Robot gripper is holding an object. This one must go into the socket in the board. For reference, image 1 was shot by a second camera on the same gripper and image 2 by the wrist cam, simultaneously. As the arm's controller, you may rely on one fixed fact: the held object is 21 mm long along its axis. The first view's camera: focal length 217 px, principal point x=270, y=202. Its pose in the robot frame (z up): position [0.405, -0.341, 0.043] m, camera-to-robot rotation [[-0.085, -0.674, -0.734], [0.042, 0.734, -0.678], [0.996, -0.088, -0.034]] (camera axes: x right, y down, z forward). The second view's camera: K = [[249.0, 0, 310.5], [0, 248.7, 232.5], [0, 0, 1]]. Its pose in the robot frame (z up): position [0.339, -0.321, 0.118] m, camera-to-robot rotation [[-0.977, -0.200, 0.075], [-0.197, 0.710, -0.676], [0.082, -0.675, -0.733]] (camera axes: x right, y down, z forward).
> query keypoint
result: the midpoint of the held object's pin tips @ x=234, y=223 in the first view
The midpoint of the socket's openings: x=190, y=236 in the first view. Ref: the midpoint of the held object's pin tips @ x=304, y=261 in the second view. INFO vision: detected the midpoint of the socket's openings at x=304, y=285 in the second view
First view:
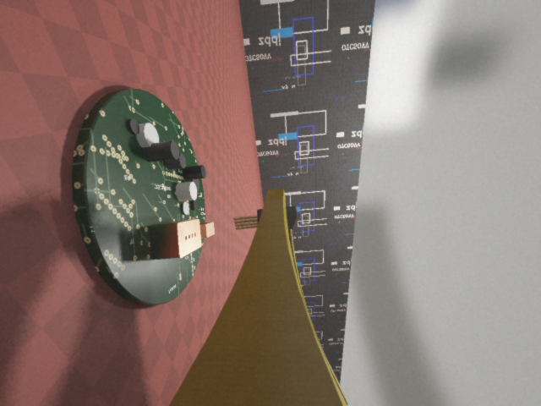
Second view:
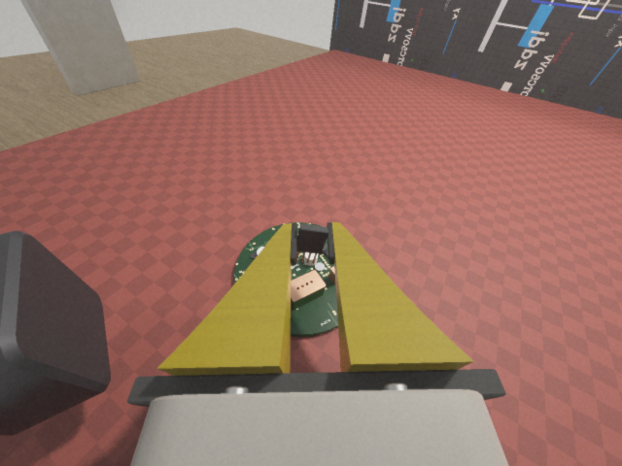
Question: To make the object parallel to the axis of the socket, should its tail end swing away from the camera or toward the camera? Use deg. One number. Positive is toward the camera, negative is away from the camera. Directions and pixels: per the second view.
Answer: 4.7
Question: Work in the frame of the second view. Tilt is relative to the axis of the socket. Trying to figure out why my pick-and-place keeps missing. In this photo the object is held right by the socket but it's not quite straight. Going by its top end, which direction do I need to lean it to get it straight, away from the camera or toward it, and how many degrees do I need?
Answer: Toward the camera, 4.7°
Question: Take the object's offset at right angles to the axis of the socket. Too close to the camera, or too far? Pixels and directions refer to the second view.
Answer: Too far.
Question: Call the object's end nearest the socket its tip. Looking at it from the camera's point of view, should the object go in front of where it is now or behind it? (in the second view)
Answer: front
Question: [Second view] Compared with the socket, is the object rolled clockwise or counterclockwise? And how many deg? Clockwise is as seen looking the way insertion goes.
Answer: Clockwise, 30.0°
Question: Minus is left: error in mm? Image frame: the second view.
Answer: -1.3 mm
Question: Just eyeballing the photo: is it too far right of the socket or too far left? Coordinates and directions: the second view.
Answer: It's too far left.
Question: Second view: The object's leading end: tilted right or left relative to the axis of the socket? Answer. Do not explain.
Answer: Left
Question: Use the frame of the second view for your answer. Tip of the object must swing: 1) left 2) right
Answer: 2
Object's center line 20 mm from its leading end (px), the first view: x=292, y=218
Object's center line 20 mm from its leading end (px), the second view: x=314, y=229
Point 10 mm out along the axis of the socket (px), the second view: x=306, y=273
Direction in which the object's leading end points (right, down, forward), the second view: [-0.20, 0.72, 0.67]
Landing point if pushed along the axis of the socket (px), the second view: x=302, y=280
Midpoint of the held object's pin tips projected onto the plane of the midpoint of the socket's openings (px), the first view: x=190, y=227
